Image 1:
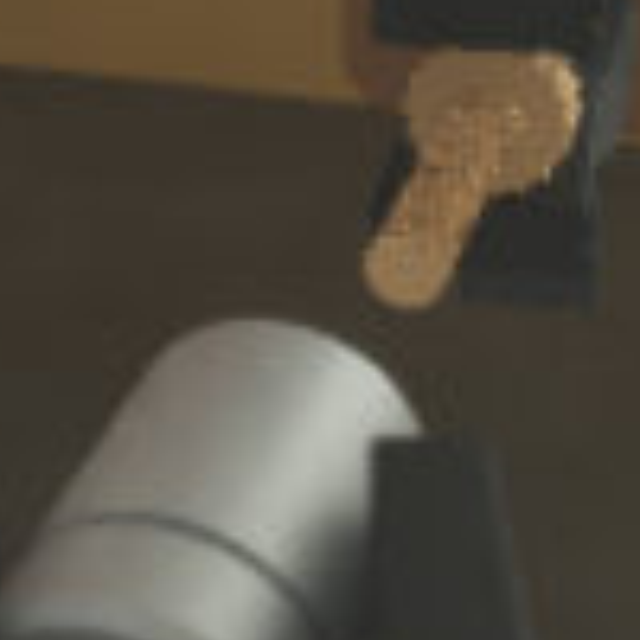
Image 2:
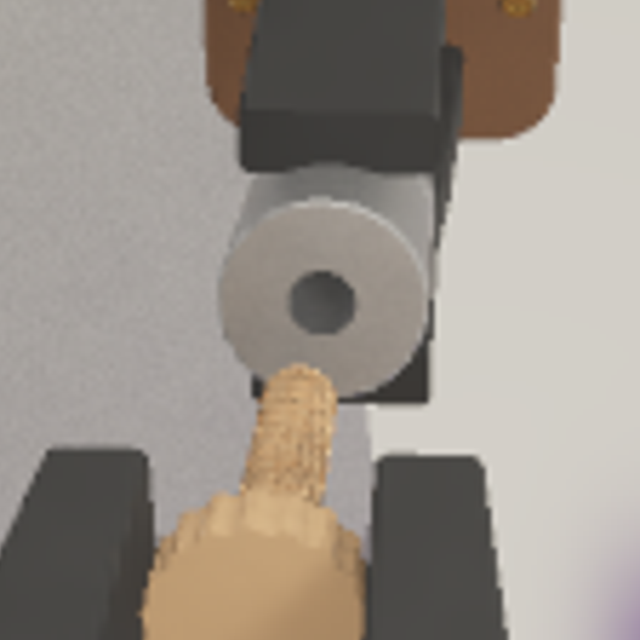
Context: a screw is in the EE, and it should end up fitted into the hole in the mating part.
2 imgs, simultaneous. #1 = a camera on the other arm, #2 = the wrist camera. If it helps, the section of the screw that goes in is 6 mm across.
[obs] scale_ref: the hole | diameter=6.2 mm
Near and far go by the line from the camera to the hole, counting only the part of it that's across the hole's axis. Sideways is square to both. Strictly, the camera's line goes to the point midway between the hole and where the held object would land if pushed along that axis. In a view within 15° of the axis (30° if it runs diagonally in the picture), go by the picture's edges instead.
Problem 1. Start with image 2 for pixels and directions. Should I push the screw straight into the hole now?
No. Move the screw 1.7 mm away from the viewer. Then slide it straight in.
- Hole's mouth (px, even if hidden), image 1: (279, 452)
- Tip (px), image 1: (403, 273)
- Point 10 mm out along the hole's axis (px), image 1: (324, 371)
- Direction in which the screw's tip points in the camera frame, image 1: [-0.26, 0.59, -0.76]
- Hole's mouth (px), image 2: (322, 303)
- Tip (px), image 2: (299, 399)
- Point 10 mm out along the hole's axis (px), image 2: (313, 346)
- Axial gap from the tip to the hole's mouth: 24.7 mm
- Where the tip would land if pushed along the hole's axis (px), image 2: (322, 285)
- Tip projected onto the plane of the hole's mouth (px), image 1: (306, 455)
